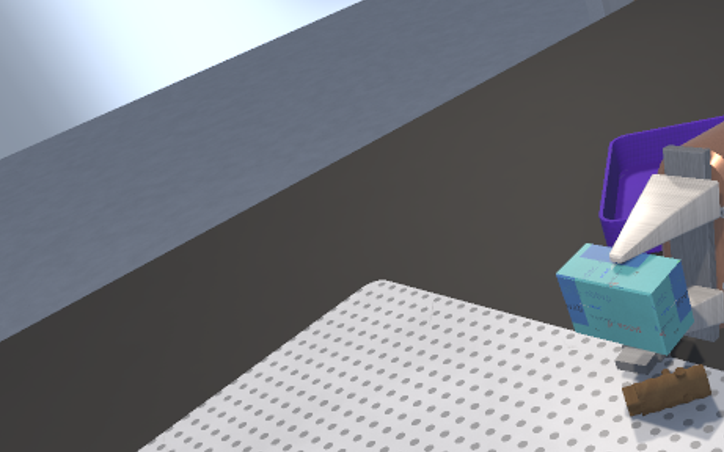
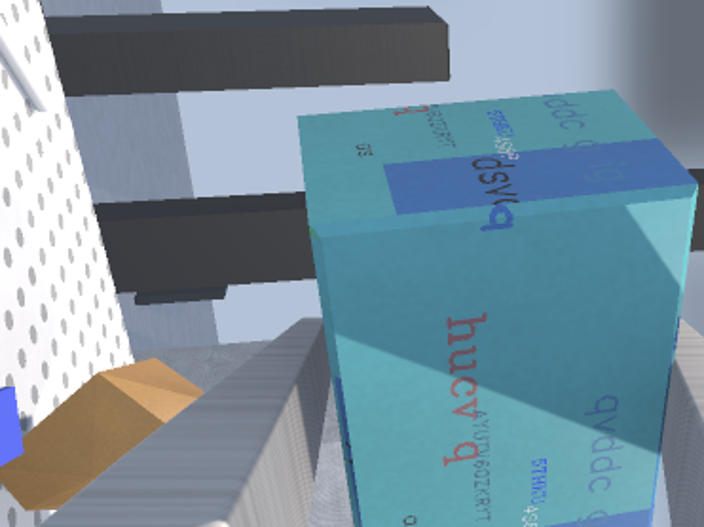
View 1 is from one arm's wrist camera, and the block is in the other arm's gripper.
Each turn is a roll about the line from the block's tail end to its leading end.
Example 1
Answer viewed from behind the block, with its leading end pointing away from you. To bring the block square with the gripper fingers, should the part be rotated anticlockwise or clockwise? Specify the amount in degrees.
0 degrees
